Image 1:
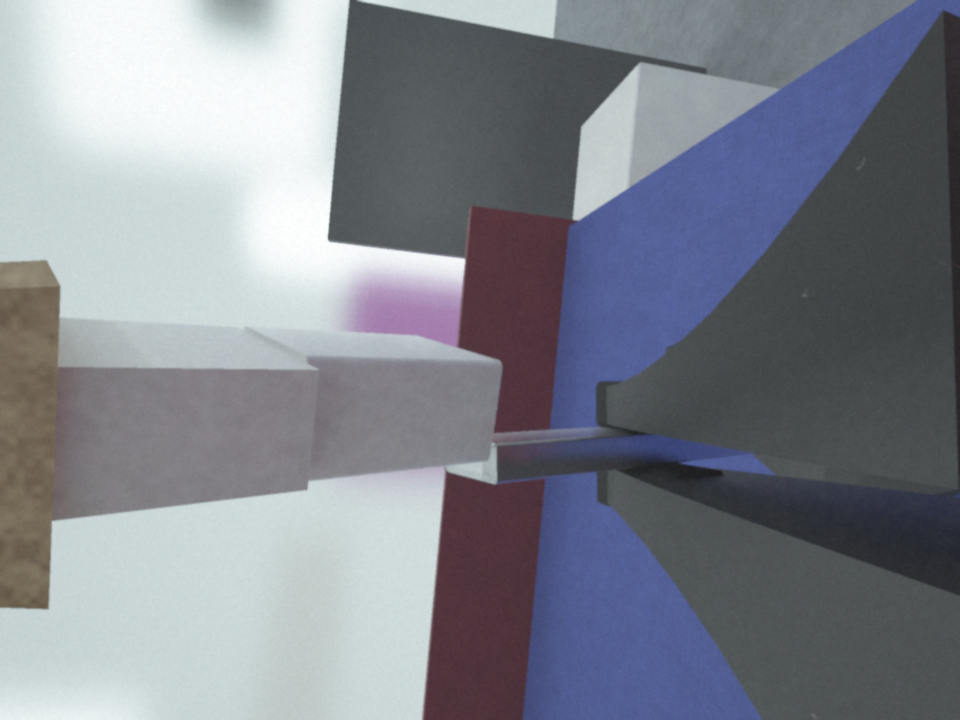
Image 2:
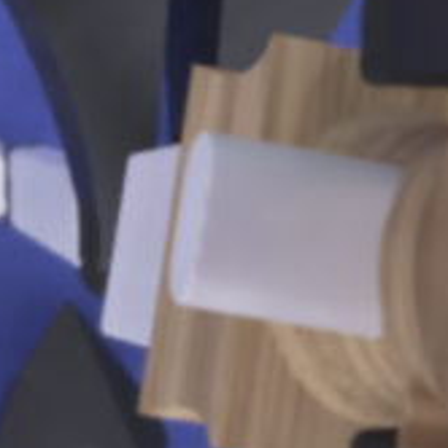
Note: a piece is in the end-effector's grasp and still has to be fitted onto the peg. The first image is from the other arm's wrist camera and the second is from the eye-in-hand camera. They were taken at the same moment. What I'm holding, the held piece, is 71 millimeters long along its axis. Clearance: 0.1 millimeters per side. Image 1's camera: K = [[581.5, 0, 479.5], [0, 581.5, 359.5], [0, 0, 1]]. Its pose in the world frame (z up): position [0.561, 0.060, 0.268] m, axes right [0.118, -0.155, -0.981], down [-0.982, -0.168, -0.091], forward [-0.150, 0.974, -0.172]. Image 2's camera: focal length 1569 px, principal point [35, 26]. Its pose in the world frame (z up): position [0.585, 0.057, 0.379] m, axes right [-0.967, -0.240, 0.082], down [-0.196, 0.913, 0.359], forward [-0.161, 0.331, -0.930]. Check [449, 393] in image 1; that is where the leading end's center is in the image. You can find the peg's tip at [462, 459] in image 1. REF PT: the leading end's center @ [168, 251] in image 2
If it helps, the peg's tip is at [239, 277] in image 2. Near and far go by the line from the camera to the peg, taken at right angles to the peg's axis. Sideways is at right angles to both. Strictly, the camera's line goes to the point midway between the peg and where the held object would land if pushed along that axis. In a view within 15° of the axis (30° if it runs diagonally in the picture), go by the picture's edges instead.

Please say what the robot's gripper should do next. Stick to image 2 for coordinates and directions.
Tilt the piece's rear end 5.1° down in the image and 2.5° farther from the camera, pivoting on its leading end. Roll it 12.6° counterclockwise, as seen from its rear end. Move the piece 7.9 mm farther from the camera. Then slide it straight on.

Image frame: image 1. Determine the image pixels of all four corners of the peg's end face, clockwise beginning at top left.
[441, 440], [485, 448], [485, 480], [441, 469]

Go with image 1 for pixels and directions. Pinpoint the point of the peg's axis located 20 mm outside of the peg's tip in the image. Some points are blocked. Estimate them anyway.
[273, 475]

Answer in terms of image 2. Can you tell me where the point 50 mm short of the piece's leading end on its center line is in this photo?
[391, 263]

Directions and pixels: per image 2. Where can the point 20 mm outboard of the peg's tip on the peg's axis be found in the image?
[316, 310]

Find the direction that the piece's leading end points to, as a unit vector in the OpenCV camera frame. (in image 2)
[-0.17, 0.13, 0.98]

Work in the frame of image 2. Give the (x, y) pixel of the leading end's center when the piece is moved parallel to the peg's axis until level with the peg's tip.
[158, 247]

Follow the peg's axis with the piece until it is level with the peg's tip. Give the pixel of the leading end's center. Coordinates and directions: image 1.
[477, 392]
